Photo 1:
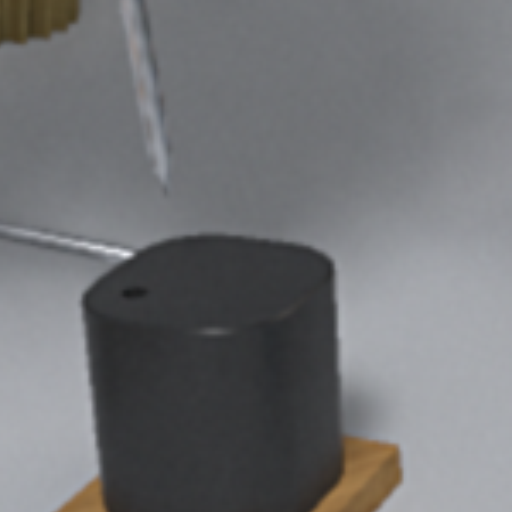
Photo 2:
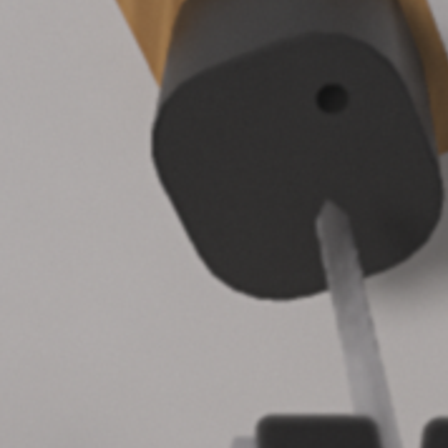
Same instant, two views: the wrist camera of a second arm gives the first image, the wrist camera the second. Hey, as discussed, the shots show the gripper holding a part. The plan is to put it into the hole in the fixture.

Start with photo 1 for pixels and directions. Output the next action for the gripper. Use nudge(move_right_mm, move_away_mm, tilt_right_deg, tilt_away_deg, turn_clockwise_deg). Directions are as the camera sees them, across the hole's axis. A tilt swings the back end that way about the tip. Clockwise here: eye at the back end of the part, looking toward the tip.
nudge(-4.7, -2.8, 5, -2, 0)
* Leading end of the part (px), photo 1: [167, 195]
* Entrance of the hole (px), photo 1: [134, 292]
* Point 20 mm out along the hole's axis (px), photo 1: [118, 123]
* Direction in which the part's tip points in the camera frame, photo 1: [0.15, 0.92, 0.36]
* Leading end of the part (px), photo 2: [328, 202]
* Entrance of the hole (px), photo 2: [332, 98]
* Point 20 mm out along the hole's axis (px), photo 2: [335, 200]
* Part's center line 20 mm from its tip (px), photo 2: [352, 312]
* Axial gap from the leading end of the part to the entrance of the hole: 10.3 mm
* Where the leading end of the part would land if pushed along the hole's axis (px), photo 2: [327, 150]
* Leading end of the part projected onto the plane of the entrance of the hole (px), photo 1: [174, 279]
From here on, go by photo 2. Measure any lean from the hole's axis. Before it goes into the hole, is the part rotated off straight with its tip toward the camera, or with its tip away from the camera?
It's rotated with its tip away from the camera.
